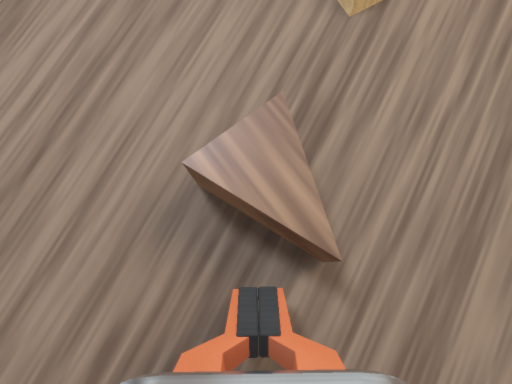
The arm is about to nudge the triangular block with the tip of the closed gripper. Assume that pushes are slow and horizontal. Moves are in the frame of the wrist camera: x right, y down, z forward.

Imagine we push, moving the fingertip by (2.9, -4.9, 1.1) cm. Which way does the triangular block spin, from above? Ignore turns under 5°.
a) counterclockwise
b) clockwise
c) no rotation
a

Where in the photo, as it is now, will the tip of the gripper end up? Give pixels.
(318, 189)
